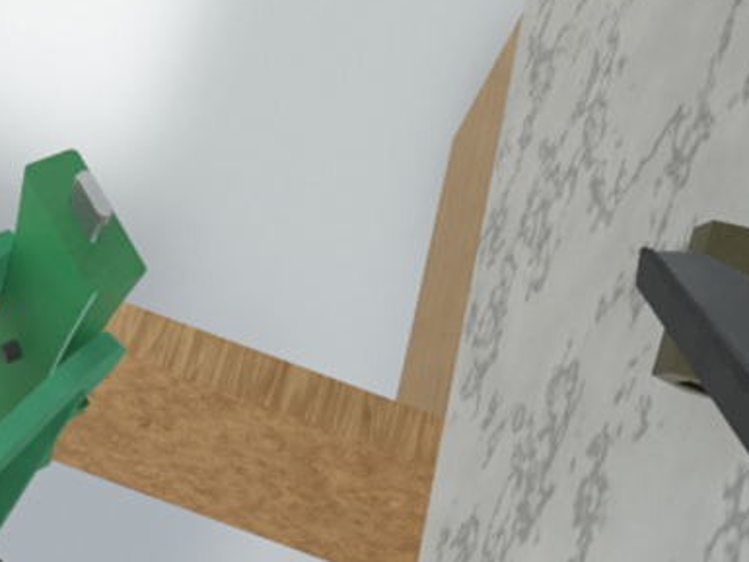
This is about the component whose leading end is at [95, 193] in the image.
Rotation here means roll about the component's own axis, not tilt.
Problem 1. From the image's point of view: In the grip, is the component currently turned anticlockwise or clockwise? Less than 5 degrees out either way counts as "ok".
clockwise
